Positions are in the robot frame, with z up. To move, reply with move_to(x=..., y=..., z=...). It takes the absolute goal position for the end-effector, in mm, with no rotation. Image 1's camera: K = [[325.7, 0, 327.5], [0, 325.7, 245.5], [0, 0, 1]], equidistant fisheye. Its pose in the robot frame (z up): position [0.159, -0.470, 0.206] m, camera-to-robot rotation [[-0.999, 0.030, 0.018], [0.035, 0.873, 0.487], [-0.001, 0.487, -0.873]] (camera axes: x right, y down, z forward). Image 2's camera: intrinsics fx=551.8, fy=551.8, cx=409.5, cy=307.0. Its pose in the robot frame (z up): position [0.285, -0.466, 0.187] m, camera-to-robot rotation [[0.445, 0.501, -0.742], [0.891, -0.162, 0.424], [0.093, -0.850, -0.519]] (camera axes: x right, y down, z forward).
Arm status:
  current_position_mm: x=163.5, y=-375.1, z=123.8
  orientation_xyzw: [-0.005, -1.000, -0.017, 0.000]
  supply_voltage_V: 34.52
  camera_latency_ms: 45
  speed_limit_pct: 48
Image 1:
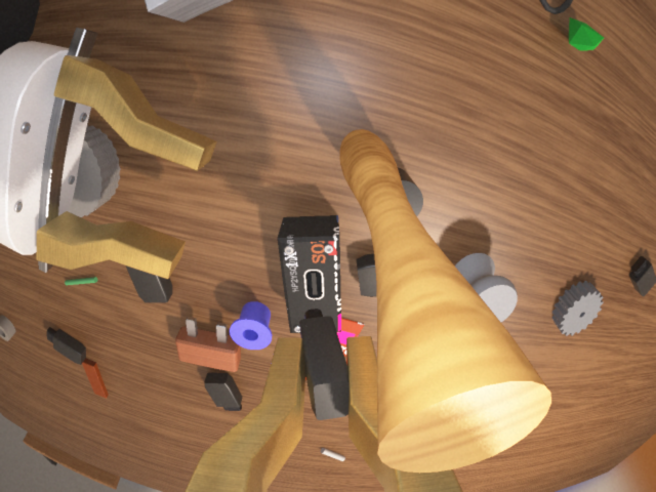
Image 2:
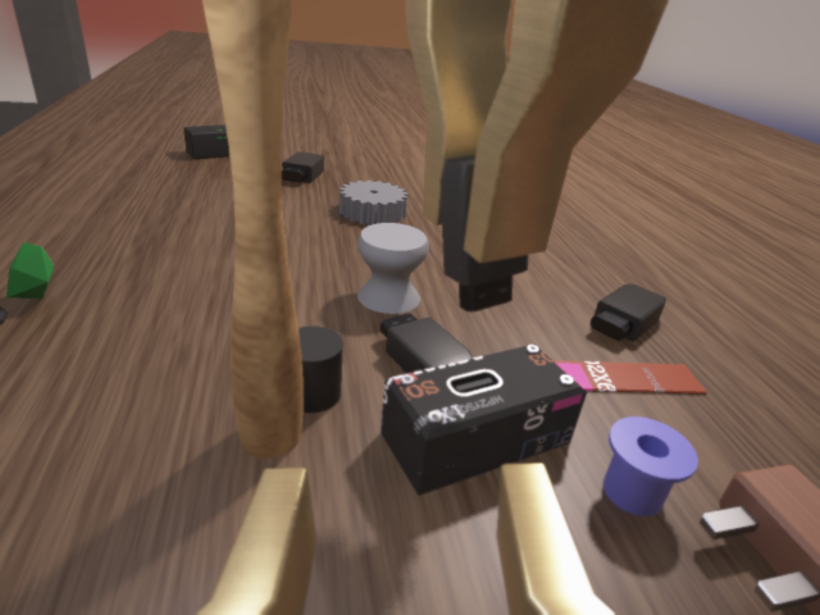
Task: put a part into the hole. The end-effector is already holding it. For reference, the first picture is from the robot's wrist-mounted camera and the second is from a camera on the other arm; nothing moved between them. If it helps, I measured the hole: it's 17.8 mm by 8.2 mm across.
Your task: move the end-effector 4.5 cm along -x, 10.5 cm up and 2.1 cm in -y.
move_to(x=118.5, y=-396.1, z=228.8)

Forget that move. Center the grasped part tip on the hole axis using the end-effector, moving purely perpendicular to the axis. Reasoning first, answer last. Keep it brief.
Now at x=163.5, y=-375.1, z=123.8
Move by x=1.1, y=0.8, z=0.0
x: 163.5 + 1.1 = 164.6
y: -375.1 + 0.8 = -374.3
z: 123.8 + 0.0 = 123.8
Answer: move_to(x=164.6, y=-374.3, z=123.8)
